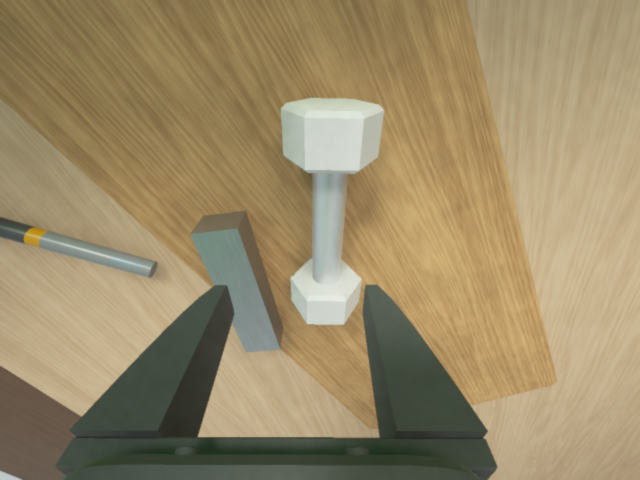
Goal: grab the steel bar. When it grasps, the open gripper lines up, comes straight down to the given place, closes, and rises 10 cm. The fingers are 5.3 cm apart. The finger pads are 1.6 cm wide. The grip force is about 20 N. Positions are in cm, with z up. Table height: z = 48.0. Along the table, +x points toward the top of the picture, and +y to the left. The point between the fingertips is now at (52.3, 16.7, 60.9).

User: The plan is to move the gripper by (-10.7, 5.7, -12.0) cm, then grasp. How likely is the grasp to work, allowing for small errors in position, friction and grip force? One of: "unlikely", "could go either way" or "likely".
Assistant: could go either way

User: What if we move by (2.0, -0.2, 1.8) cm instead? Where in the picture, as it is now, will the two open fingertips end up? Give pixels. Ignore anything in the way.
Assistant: (209, 296) and (382, 296)

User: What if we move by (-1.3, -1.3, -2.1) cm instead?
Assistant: (274, 286) and (382, 286)

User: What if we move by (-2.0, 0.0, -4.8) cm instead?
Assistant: (259, 262) and (350, 261)

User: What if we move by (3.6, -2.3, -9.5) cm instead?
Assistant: (300, 143) and (387, 142)

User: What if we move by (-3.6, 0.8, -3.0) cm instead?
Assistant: (241, 306) and (336, 305)

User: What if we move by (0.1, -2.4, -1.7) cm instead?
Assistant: (295, 270) and (414, 270)

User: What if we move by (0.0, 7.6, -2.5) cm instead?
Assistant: (86, 259) and (197, 259)
